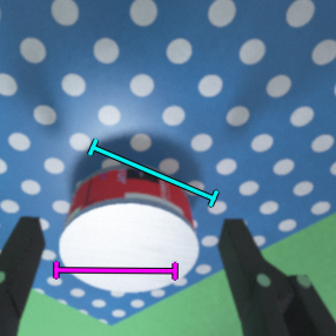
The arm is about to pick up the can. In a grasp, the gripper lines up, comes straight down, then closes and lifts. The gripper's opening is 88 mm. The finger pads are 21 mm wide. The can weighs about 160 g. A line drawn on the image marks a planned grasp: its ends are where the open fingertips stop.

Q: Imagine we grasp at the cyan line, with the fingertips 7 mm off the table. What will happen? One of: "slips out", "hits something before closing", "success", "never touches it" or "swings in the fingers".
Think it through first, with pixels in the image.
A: Open fingertips: [92, 147] and [213, 198]
Way in: clear.
The fingers overlap it by 28 mm from their tips.
They meet a corner or a slope.
That's too steep for friction to hold.
Answer: slips out
